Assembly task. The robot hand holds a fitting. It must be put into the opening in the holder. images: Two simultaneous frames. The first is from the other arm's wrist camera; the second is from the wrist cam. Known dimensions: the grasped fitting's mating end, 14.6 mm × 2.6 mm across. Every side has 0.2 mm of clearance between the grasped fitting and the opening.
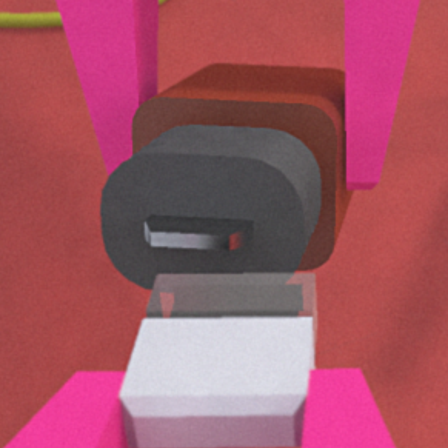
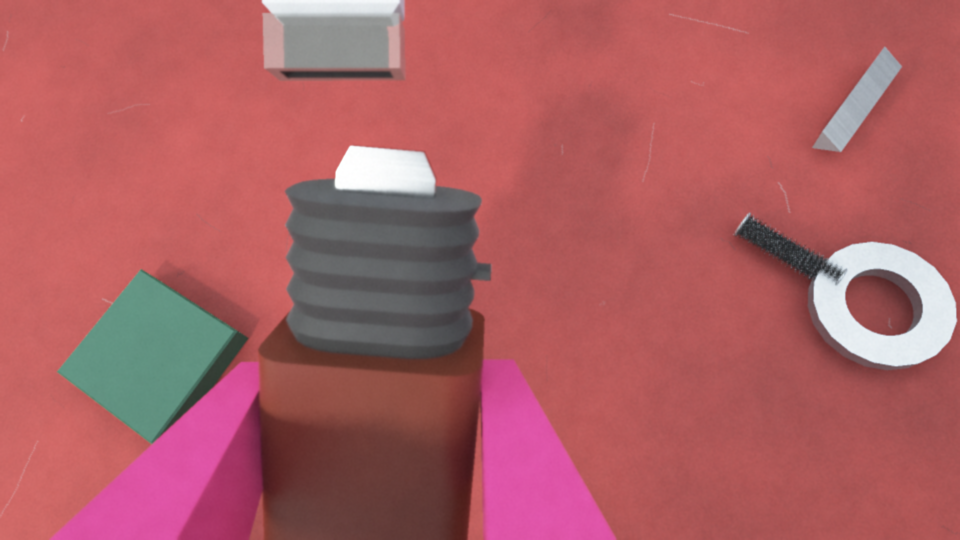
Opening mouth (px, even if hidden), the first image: (238, 298)
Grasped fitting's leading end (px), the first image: (190, 241)
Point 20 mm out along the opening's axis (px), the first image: (253, 217)
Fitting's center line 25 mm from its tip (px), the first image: (229, 192)
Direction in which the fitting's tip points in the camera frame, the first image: [-0.06, 0.31, -0.95]
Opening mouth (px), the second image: (337, 74)
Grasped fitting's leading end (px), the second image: (387, 148)
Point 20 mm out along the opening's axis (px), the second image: (340, 209)
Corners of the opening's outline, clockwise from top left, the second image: (284, 72), (386, 71), (389, 76), (290, 77)
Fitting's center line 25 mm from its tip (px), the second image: (382, 307)
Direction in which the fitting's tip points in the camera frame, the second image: [0.08, -0.95, -0.30]
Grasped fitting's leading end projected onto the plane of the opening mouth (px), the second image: (386, 71)
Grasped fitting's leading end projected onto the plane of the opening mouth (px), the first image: (177, 288)
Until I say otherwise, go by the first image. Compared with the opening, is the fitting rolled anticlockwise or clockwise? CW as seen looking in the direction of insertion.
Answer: Anticlockwise
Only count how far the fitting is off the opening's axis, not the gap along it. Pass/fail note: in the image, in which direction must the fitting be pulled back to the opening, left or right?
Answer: Right
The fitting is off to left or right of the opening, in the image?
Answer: Left
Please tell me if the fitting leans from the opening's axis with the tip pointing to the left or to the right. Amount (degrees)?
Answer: 8 deg left
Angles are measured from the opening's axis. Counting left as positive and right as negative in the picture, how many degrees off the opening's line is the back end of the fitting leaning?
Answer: -8°
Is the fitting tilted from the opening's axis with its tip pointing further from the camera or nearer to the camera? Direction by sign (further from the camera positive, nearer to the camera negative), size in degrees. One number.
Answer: -12
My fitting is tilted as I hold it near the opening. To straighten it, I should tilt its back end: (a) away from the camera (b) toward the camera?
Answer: b
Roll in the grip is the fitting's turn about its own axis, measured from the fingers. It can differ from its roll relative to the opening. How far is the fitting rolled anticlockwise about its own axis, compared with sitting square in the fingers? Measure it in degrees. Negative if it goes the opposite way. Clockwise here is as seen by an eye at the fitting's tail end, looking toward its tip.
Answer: 2
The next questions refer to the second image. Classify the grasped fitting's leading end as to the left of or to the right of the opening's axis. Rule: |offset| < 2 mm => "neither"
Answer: Right
